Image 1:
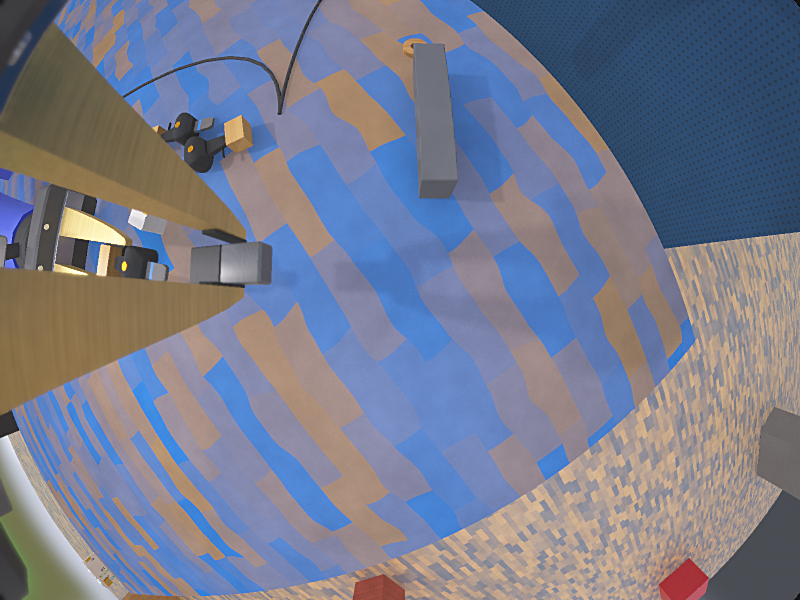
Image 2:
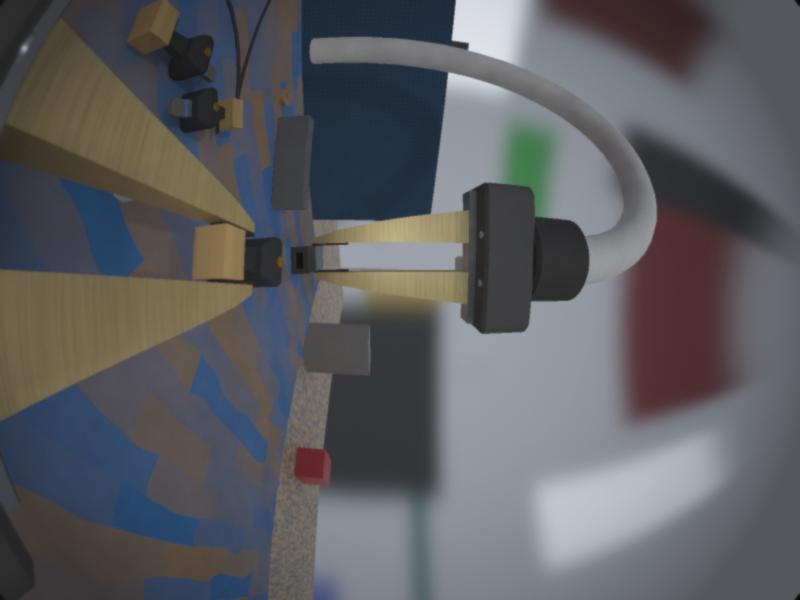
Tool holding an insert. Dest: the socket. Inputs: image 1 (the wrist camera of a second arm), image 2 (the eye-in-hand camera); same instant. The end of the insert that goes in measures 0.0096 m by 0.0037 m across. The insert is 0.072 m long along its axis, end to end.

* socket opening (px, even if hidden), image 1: (198, 267)
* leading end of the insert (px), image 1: (166, 274)
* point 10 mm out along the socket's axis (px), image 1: (184, 268)
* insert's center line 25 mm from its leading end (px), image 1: (142, 268)
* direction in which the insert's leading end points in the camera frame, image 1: [0.98, 0.17, -0.09]
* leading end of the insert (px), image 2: (281, 267)
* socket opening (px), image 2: (299, 260)
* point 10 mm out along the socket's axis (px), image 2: (294, 261)
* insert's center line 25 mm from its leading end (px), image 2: (262, 263)
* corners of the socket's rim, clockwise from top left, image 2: (295, 252), (302, 252), (303, 268), (296, 268)
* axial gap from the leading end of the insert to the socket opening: 26.7 mm
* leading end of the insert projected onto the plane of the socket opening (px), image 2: (296, 263)
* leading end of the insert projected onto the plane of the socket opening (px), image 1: (200, 271)

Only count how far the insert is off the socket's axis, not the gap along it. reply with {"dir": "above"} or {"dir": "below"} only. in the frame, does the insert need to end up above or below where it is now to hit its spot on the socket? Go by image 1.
{"dir": "above"}

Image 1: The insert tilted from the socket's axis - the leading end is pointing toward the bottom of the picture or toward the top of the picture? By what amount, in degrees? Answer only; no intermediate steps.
down, 9.8°

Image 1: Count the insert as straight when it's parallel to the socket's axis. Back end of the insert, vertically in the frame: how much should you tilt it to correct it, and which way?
9.8°, down

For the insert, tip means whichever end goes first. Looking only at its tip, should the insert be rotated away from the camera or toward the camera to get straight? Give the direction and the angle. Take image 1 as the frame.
Away from the camera, 2.2°

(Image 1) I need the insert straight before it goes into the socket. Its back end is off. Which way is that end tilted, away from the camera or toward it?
Away from the camera.

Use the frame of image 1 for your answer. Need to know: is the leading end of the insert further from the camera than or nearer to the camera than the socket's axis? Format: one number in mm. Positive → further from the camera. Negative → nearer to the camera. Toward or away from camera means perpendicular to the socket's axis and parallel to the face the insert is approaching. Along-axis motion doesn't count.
1.9

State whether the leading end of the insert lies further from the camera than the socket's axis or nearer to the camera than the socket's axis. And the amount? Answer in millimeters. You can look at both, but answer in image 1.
further, 1.9 mm
